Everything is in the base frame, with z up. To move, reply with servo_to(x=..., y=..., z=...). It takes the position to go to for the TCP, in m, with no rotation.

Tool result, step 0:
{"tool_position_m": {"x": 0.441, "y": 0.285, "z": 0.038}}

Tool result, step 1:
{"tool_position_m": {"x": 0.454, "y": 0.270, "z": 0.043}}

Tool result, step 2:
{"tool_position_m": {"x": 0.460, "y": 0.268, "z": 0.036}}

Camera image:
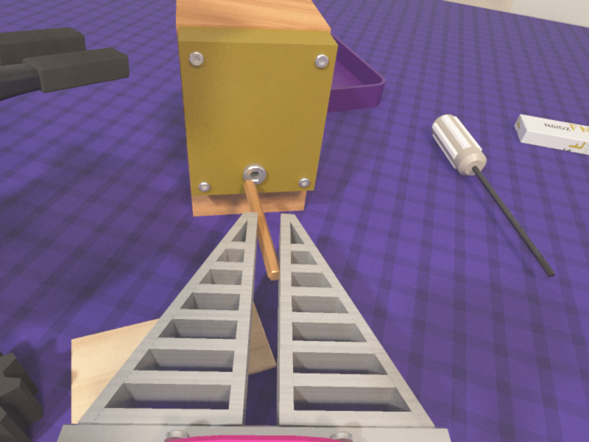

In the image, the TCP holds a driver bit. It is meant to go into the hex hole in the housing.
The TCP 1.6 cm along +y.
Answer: servo_to(x=0.460, y=0.284, z=0.036)
